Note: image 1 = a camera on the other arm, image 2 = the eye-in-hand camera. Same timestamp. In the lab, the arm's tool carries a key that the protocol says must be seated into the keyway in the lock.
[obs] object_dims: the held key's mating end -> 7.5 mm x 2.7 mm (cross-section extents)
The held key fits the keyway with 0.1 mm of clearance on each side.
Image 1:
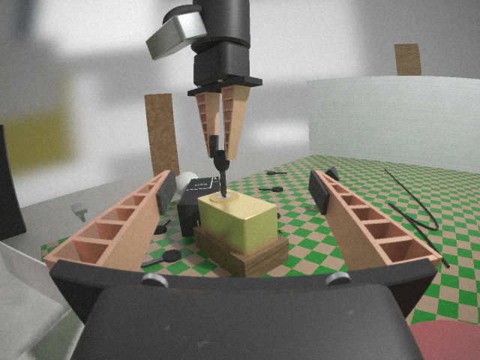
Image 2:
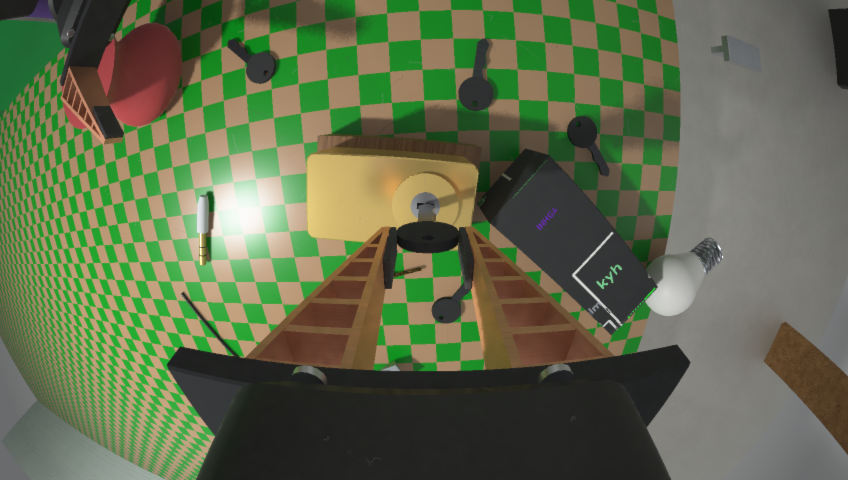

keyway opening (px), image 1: (224, 196)
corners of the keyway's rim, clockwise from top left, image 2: (417, 202), (433, 204), (433, 210), (416, 208)
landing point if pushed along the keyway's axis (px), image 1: (223, 195)
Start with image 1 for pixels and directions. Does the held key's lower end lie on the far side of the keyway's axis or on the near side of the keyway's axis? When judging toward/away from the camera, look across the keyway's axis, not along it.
far side
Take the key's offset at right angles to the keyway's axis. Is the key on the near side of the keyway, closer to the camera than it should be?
No
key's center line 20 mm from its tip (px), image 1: (222, 177)
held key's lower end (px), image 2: (427, 206)
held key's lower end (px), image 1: (223, 195)
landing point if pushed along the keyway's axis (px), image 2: (427, 206)
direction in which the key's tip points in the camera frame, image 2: [0.00, -0.37, 0.93]
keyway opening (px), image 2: (425, 206)
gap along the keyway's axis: 0.2 mm
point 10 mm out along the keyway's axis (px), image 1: (223, 186)
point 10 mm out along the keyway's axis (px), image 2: (425, 212)
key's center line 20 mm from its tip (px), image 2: (427, 220)
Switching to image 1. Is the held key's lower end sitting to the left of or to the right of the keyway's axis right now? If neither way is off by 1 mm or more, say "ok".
ok
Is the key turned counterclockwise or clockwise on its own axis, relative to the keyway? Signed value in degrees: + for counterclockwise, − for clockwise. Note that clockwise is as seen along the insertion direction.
5
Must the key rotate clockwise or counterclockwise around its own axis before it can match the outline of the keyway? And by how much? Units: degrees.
5° clockwise
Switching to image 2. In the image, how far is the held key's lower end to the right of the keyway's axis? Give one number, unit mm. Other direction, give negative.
0.8
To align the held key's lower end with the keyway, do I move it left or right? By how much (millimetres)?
0.8 mm left
